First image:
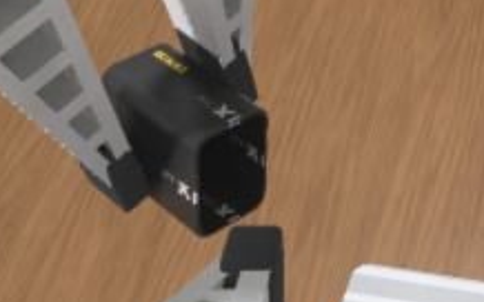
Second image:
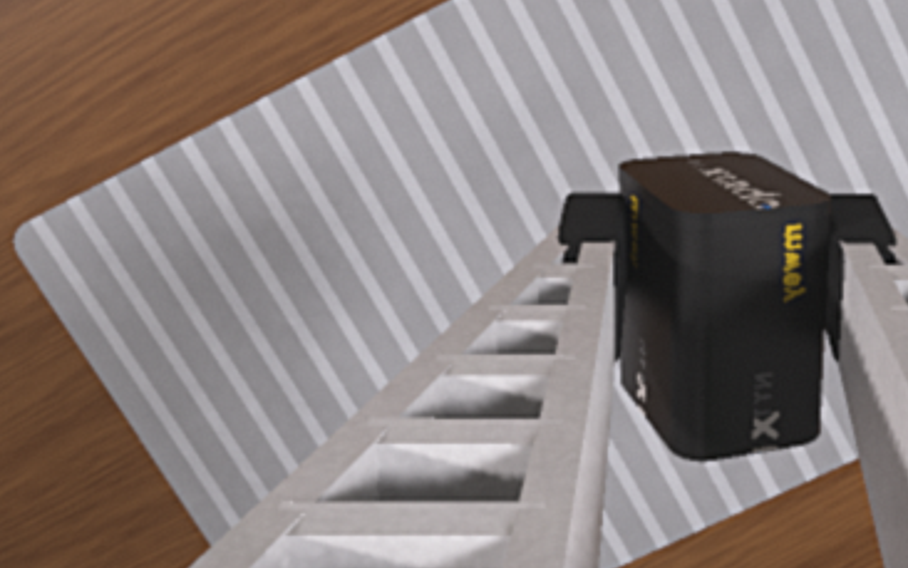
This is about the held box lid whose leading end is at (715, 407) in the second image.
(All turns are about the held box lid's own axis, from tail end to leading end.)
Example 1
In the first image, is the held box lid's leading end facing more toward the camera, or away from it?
Toward

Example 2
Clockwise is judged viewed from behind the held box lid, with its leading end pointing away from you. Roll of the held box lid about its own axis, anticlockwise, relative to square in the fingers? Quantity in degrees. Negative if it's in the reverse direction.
19

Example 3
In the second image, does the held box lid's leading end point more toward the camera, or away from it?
Away
